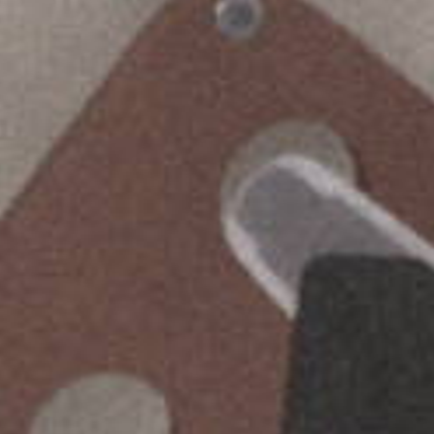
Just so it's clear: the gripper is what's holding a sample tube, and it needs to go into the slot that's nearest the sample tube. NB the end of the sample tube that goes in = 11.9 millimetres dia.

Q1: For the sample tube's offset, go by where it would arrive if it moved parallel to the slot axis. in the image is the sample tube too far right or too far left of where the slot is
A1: too far left

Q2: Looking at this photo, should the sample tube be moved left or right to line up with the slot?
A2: It should be moved right.
